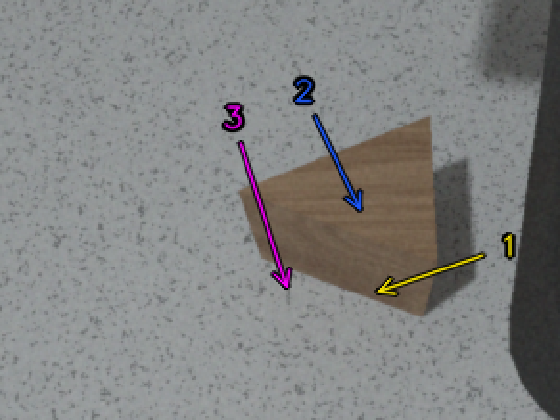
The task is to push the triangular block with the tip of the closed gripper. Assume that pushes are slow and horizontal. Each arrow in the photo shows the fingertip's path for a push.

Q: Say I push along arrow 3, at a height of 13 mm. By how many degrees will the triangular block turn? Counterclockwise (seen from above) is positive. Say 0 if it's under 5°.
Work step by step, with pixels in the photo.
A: The push goes from (240, 142) to (286, 286).
In the photo, it goes mostly down.
The center of mass is at (367, 226). Projected to the push's height, it's at (367, 237).
The push's line passes left of the center of mass.
Pushing down, left of the center of mass, turns it counterclockwise.
Answer: 53
